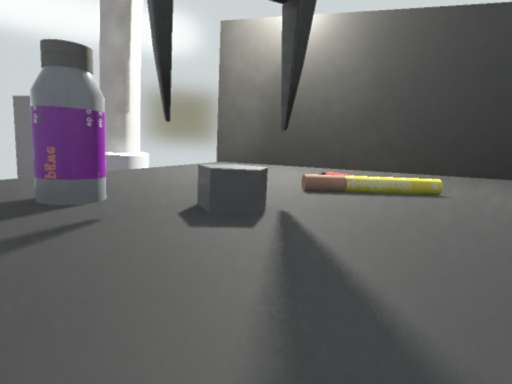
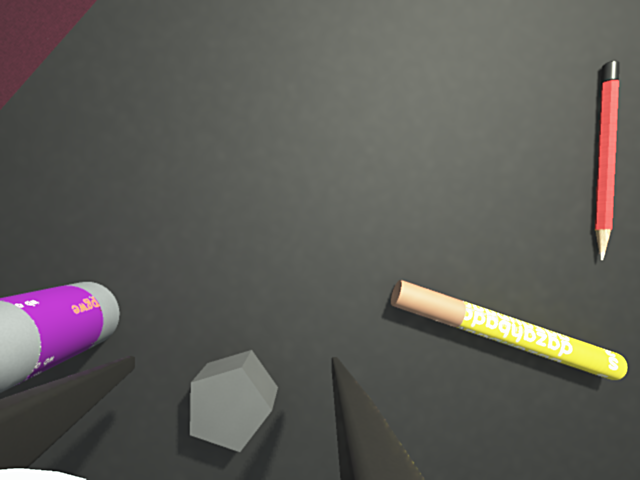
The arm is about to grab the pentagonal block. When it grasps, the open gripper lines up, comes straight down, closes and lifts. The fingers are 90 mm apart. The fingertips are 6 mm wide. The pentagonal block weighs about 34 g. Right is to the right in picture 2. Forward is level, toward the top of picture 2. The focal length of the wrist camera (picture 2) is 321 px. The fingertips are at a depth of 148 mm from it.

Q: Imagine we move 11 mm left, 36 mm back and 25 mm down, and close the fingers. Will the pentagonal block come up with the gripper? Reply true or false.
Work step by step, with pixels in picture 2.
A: Open fingertips: (141, 409) and (308, 409)
Their height above the table: 29 mm
Way in: clear.
Between the pads: nothing. They close 2 mm short of it.
Answer: false
